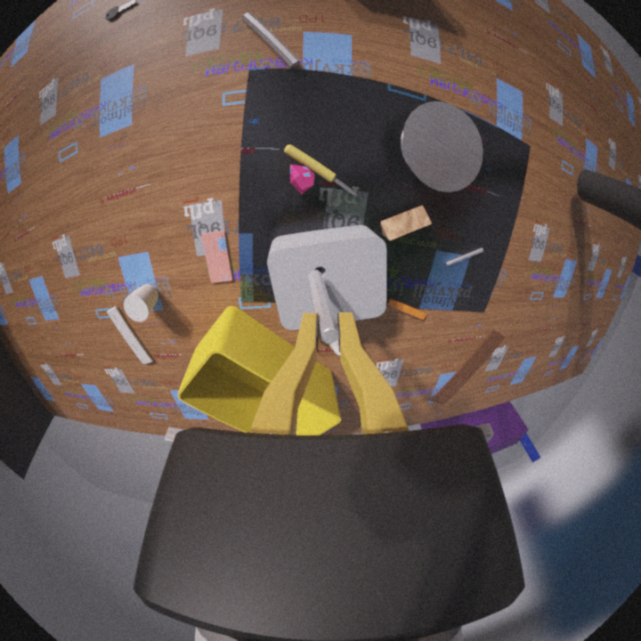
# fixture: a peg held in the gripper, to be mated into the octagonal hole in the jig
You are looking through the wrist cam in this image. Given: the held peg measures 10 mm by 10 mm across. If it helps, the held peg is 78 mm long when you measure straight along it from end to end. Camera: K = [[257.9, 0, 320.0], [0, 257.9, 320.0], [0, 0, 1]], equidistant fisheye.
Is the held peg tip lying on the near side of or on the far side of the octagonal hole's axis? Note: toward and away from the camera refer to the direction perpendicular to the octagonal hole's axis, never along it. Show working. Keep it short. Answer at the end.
Leading end at (314,275), octagonal hole at (319,272)
Gap along the axis ≈ 10.0 mm
Pushed straight in, it lands at (313,271)
Its miss has a component of 2.6 px to the near side
Scale that way ≈ 1.1 px/mm
Offset = 2.6 / 1.1 = 2.4 mm
=> near side

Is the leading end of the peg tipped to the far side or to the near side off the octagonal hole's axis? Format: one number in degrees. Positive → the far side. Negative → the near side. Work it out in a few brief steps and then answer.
If it were straight, the peg would be seen about 24° from end-on
It's seen about 26° from end-on
Its back end leans 26 - 24 = 2° to the far side, so its leading end points to the near side
=> -2
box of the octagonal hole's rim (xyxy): [313, 266, 326, 278]
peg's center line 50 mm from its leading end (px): (323,308)
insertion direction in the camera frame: [-0.10, -0.54, 0.83]
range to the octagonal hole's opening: 21.7 cm
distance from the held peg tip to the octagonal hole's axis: 5.2 mm
